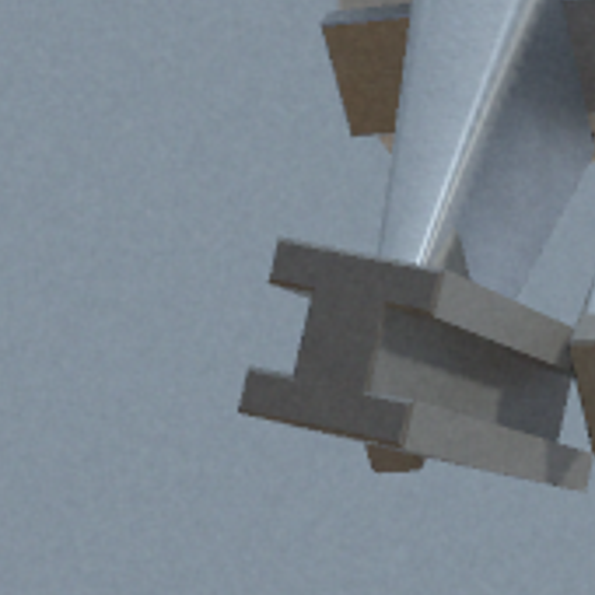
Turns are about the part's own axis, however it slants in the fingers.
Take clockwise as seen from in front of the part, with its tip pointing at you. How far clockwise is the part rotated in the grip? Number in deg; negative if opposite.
15
